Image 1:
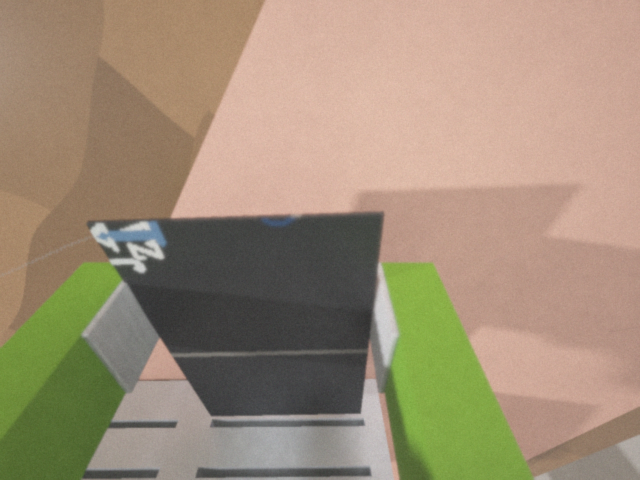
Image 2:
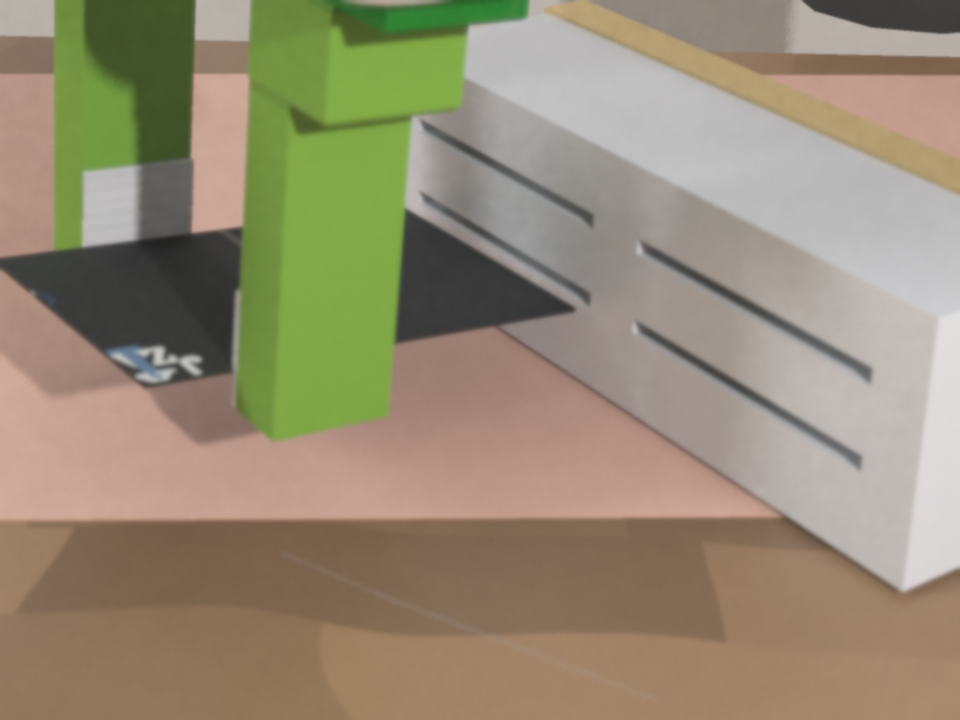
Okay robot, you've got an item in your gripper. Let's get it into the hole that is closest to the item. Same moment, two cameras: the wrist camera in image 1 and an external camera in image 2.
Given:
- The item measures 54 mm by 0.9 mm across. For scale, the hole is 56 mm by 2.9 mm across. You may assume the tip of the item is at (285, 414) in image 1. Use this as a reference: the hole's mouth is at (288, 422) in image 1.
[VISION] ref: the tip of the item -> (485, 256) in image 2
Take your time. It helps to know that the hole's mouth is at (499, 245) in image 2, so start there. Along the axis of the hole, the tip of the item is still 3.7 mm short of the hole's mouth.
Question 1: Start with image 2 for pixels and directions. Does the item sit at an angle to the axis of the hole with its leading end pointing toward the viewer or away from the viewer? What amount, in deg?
6° away
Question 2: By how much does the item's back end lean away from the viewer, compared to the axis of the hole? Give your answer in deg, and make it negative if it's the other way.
-6
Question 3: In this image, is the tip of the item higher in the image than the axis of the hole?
No
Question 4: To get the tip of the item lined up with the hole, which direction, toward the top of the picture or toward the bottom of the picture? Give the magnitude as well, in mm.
1.2 mm up
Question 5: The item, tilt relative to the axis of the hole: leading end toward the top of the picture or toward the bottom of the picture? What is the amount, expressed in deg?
6° down
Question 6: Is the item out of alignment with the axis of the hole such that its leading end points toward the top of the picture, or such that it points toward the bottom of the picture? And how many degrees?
6° down
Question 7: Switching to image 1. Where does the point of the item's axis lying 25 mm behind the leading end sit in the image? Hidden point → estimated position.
(276, 380)
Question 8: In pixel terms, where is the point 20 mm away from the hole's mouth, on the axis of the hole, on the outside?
(284, 389)
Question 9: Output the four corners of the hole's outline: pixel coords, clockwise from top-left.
(212, 419), (364, 417), (365, 426), (209, 427)
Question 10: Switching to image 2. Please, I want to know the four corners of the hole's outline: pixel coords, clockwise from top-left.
(418, 189), (590, 292), (590, 307), (418, 203)
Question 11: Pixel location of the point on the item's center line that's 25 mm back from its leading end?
(374, 272)
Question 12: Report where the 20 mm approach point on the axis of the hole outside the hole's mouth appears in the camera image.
(410, 270)
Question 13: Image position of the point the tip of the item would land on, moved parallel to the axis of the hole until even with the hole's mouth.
(501, 251)
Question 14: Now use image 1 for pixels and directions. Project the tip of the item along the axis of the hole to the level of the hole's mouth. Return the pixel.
(286, 419)
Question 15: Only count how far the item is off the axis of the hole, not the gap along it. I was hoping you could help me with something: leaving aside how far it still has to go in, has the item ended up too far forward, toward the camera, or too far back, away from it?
back
